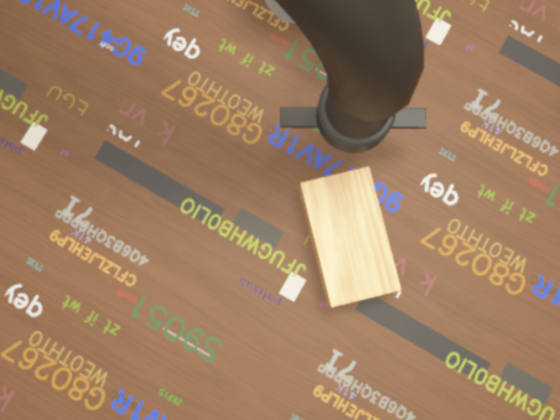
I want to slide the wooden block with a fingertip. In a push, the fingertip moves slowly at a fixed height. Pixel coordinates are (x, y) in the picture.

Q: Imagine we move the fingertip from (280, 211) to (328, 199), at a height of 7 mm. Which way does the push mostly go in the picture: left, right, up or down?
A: right

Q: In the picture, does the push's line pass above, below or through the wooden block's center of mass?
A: Above it

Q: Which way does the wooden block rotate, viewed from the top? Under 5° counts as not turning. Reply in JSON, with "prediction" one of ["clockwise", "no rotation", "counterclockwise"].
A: {"prediction": "clockwise"}
